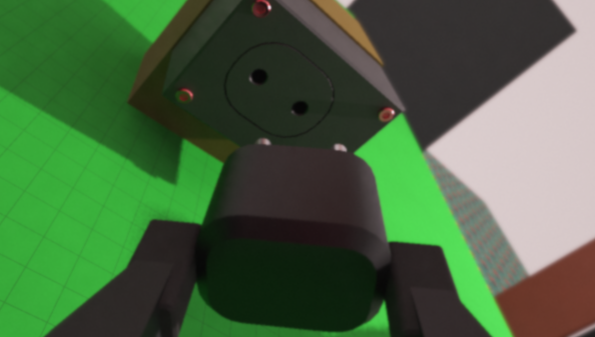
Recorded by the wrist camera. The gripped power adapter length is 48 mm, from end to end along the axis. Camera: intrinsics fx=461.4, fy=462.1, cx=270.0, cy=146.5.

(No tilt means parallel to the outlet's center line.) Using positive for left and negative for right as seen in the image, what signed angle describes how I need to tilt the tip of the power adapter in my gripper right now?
8°
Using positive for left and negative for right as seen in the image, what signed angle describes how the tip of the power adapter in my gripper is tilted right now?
-8°
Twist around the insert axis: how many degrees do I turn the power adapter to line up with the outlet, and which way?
40°, clockwise
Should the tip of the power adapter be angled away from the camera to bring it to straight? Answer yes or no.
no
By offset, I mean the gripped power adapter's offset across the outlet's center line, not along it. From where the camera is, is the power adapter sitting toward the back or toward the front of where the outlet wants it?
front
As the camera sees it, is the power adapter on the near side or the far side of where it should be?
the near side
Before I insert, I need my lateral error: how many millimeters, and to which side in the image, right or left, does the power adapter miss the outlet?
2.9 mm, right
